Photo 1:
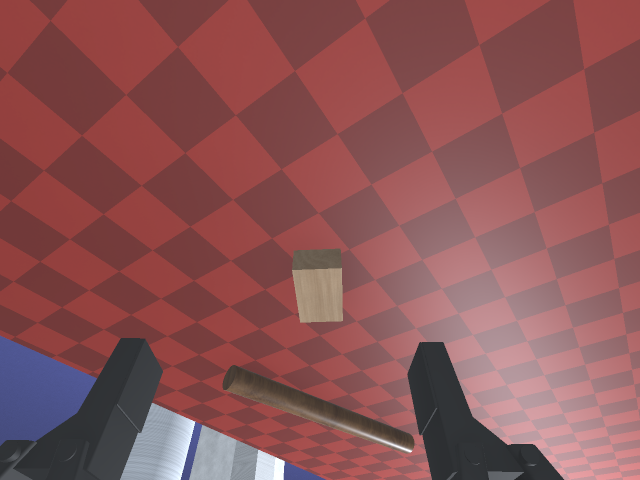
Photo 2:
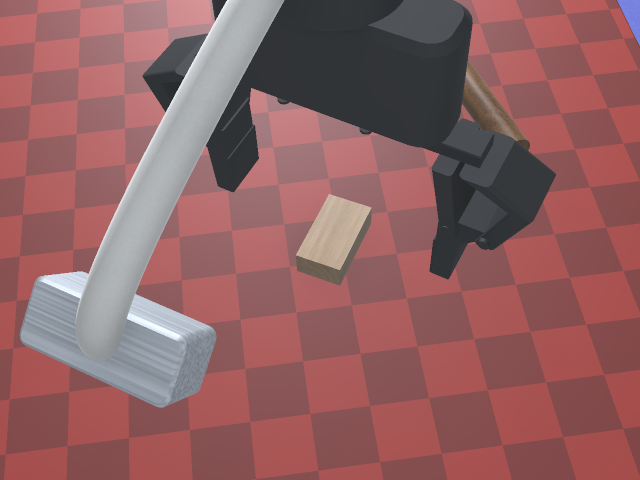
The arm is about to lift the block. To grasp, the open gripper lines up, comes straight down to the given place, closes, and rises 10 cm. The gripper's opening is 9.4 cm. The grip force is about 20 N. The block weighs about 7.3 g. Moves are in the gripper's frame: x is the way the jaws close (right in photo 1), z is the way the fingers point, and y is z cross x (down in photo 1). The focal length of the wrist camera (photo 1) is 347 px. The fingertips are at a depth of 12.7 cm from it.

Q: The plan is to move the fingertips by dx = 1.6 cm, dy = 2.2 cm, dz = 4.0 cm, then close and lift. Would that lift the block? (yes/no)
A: no

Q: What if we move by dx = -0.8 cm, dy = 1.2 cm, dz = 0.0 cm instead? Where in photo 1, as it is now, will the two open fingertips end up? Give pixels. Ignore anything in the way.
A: (143, 372) and (386, 374)

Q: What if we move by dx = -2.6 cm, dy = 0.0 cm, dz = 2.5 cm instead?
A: (113, 300) and (339, 303)

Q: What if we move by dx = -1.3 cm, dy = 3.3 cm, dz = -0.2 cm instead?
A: (143, 401) and (367, 403)
